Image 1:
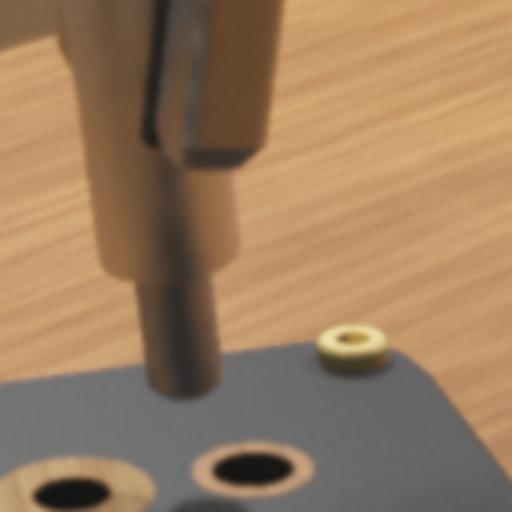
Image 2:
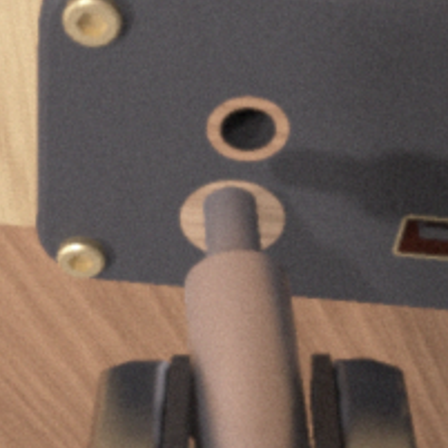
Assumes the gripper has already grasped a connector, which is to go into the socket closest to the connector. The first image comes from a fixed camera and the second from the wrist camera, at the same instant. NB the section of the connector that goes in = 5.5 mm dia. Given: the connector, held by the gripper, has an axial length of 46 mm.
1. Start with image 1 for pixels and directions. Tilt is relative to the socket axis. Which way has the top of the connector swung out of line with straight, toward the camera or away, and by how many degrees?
Toward the camera, 6°
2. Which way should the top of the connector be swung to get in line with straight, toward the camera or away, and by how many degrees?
Away from the camera, 6°
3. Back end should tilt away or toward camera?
away
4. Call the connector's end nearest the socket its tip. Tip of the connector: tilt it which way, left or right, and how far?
3° to the left
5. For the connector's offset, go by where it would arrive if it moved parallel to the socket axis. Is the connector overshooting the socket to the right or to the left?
left
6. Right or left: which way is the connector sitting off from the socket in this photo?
left
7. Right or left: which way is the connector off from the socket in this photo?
It's off to the left.
